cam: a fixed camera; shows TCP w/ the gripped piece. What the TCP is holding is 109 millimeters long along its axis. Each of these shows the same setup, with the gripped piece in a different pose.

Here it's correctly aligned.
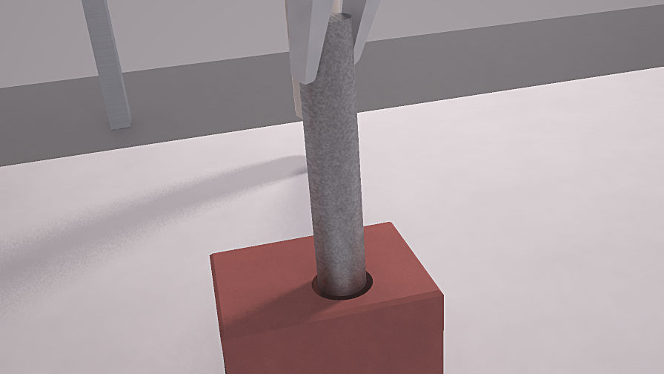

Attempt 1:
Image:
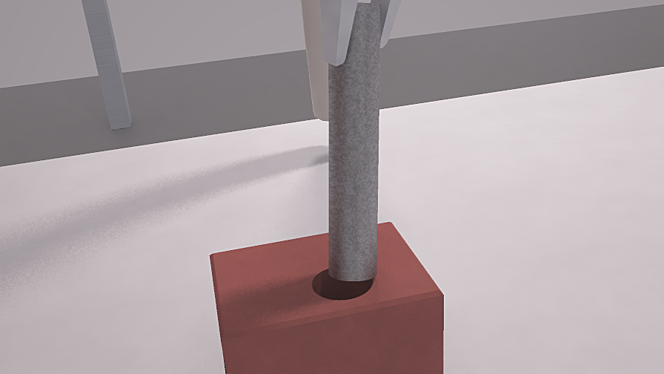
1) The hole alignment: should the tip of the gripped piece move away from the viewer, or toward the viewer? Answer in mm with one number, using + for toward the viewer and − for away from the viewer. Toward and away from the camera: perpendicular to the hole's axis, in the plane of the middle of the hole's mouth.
2.4
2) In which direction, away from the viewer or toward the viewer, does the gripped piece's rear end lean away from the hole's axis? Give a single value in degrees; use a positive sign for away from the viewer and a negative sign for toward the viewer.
13.6
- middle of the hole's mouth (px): (342, 282)

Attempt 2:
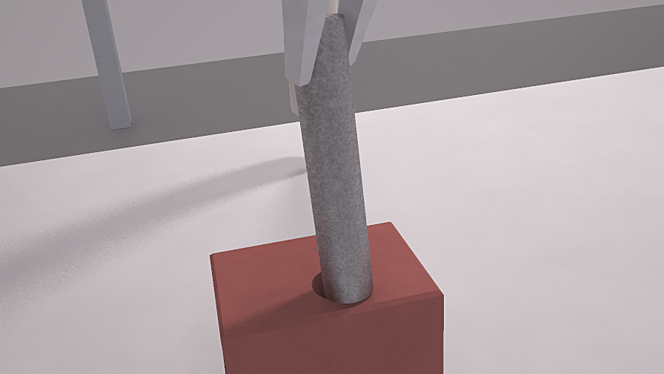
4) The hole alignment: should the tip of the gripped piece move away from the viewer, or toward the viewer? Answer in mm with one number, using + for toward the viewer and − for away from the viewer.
-6.8
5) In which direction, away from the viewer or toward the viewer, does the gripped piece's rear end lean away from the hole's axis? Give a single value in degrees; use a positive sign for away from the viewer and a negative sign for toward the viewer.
2.1
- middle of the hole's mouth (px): (342, 282)

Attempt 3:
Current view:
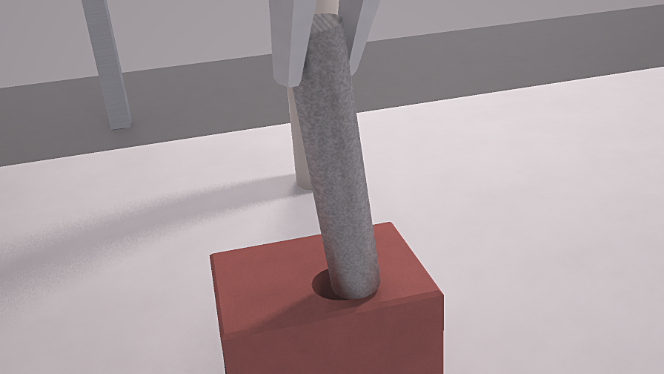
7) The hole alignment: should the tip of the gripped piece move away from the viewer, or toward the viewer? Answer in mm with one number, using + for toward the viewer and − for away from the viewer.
-4.8
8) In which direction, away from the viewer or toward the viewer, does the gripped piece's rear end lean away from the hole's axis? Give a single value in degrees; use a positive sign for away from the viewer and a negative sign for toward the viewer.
-6.5
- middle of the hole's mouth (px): (342, 282)

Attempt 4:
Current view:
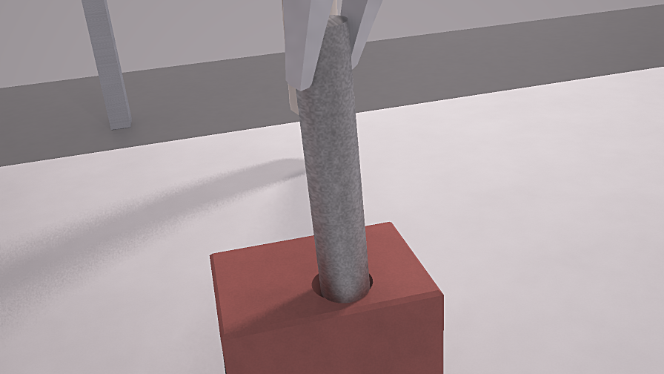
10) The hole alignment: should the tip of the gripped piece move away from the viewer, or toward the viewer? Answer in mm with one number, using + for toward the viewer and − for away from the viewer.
-5.2
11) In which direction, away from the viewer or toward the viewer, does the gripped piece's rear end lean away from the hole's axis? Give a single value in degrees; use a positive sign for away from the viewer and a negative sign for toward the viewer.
-1.8
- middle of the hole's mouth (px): (342, 282)

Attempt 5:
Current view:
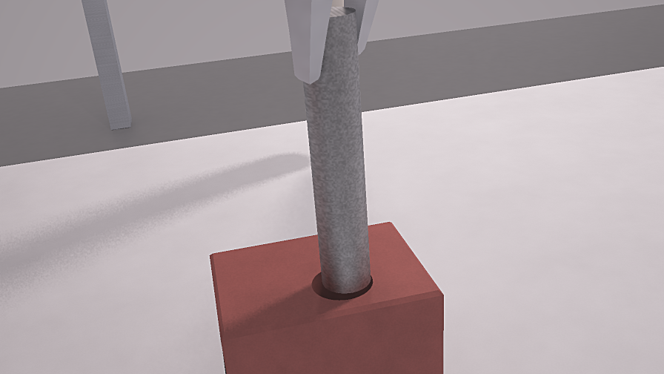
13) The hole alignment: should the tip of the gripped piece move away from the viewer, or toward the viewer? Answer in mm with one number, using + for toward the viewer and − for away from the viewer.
-1.5
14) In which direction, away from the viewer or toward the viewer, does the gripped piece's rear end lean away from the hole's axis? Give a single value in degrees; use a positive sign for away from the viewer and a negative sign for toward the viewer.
-0.3
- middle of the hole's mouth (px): (342, 282)

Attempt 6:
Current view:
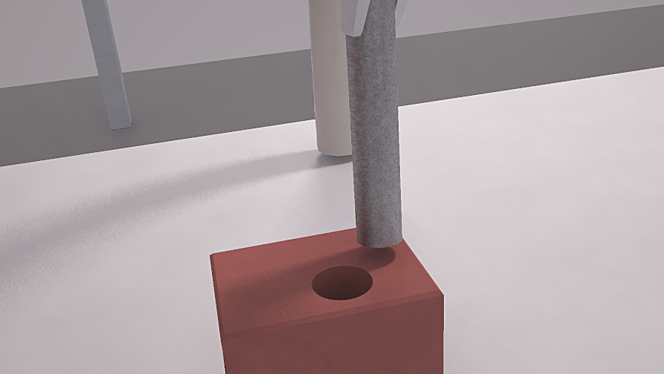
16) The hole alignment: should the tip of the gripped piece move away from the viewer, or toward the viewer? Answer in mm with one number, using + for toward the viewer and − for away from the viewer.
22.4
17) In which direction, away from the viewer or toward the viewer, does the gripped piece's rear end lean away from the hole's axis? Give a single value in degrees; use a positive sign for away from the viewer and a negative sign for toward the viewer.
8.3
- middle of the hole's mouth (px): (342, 282)

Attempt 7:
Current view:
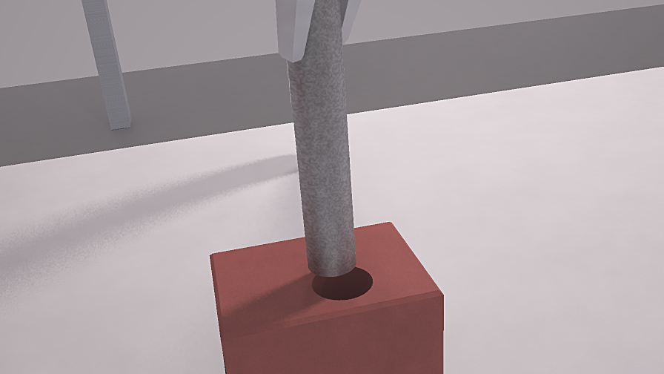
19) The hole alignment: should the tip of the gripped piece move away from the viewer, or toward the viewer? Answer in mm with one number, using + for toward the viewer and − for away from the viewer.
3.9
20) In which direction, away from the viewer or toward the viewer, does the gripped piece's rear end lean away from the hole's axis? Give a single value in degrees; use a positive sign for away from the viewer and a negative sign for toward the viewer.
0.0
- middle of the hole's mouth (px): (342, 282)
